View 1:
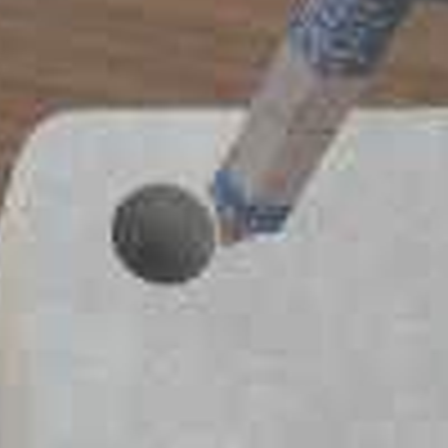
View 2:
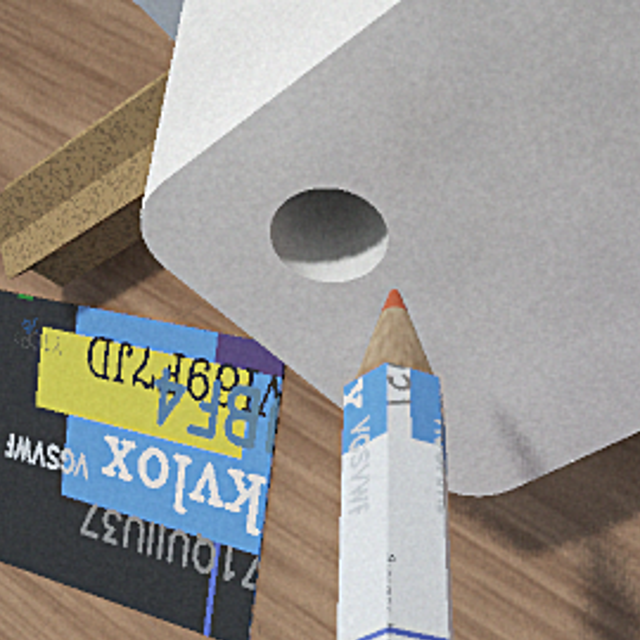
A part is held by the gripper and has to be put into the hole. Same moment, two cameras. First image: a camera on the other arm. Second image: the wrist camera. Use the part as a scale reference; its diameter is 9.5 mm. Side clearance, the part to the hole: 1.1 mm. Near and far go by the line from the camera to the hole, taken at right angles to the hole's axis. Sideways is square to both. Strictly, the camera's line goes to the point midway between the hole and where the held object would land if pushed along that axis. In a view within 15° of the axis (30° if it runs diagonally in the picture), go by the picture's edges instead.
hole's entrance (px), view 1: (163, 234)
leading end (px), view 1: (226, 242)
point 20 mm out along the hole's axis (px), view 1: (195, 164)
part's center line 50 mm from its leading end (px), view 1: (332, 47)
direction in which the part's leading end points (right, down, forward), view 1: [-0.12, 0.56, 0.82]
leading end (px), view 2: (394, 293)
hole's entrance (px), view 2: (329, 237)
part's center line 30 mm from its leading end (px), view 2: (396, 552)
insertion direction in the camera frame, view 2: [-0.01, -0.83, 0.56]
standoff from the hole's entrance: 8 mm
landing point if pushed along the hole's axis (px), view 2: (395, 236)
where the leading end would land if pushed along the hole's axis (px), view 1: (213, 268)
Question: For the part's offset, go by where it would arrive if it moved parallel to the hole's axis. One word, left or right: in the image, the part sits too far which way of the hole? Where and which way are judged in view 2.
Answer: right
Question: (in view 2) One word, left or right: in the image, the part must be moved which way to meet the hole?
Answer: left
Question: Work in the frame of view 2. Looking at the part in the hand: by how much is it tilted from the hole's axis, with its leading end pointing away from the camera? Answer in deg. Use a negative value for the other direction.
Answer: 0
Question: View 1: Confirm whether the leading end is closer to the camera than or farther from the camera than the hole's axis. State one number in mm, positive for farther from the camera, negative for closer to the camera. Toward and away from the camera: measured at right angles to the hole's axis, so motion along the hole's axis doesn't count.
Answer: -1
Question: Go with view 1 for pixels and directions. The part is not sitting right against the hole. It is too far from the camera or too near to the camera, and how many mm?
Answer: Too near to the camera, by 1 mm.
